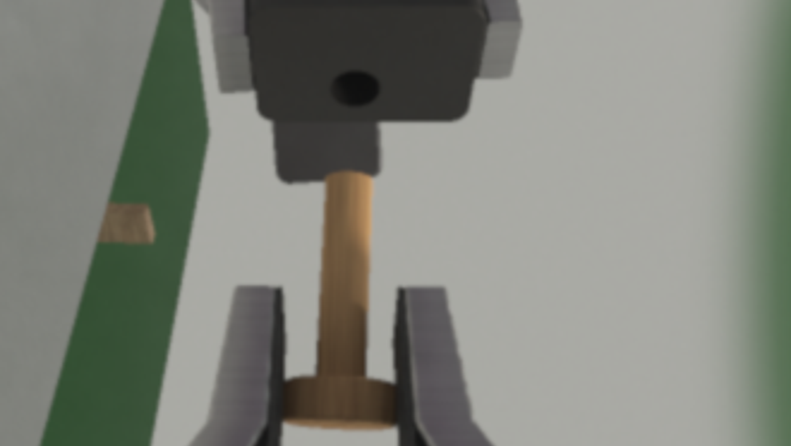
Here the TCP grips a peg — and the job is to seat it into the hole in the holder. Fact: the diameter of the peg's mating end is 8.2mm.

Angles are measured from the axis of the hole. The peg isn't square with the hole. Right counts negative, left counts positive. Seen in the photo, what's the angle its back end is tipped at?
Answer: 3°
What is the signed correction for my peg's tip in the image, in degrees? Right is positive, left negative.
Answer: -3°
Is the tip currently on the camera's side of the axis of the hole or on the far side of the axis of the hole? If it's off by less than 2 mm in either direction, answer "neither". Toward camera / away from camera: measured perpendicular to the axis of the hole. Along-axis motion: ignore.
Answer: camera's side
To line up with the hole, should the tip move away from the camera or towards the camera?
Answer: away
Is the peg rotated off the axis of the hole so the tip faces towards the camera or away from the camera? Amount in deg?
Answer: towards, 18°
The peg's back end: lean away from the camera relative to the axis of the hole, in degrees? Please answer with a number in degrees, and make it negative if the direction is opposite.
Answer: +18
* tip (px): (348, 180)
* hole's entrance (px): (355, 89)
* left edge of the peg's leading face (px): (325, 179)
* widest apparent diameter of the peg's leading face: 47 px
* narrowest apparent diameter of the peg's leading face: 17 px
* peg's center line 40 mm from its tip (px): (339, 416)
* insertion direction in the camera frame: [0.00, -0.79, 0.62]
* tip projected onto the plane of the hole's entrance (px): (347, 75)
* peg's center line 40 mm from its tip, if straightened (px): (352, 394)
